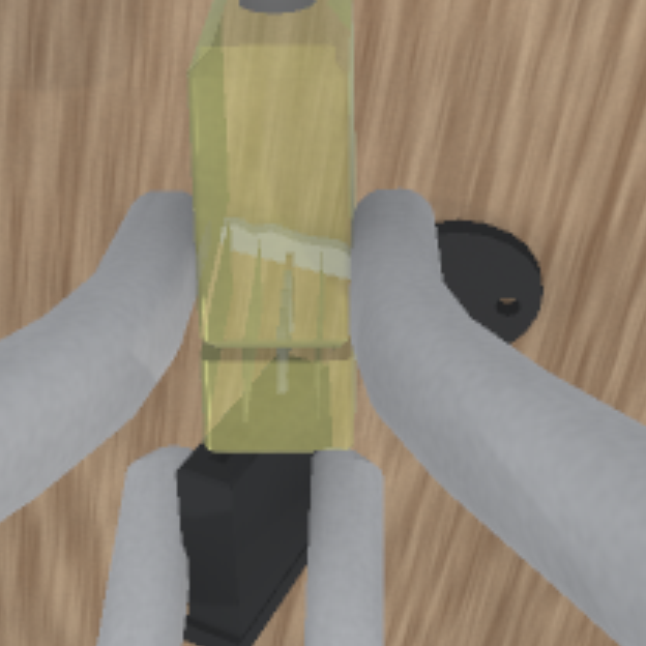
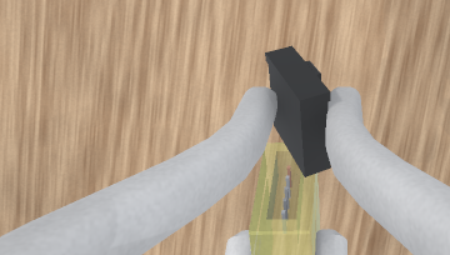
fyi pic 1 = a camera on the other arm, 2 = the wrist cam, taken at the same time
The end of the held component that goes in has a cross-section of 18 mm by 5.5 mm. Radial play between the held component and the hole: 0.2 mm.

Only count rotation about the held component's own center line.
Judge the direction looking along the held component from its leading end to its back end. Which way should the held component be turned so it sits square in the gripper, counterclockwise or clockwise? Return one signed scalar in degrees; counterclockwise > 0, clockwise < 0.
26
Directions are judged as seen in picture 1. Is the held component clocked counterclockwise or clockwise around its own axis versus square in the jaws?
Clockwise
